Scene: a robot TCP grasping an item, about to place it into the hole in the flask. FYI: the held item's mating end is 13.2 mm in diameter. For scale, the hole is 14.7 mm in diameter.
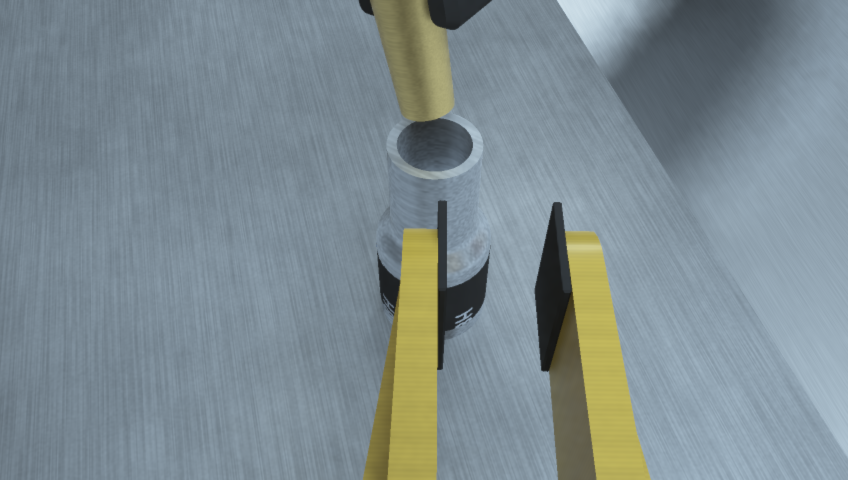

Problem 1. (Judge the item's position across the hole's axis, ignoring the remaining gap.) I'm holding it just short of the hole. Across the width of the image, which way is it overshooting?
To the left.

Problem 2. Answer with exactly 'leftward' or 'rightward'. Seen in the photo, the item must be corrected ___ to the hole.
rightward

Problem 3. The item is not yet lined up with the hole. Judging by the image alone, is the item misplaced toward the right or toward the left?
Toward the left

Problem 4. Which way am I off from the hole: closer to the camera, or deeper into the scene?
Deeper into the scene.

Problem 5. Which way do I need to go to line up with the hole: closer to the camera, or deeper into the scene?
Closer to the camera.

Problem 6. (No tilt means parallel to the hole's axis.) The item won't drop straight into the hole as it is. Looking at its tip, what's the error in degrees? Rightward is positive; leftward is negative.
+10°

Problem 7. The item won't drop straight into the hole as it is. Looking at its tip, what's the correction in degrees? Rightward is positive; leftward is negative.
-10°

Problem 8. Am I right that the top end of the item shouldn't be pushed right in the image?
No

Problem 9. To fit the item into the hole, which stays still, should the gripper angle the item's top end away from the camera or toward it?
Angle the top end 10 degrees toward the camera.

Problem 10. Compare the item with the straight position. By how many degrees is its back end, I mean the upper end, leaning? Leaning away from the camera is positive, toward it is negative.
+10°
